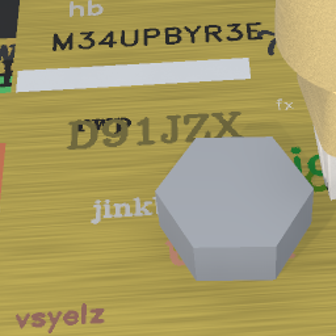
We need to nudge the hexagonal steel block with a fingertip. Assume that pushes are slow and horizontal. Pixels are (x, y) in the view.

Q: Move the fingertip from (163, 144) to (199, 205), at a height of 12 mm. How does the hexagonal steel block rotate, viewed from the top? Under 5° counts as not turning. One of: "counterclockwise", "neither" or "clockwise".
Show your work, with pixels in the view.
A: In the view, it goes mostly down.
The center of mass is at (235, 207).
The push's line passes left of the center of mass.
Pushing down, left of the center of mass, turns it counterclockwise.
Answer: counterclockwise
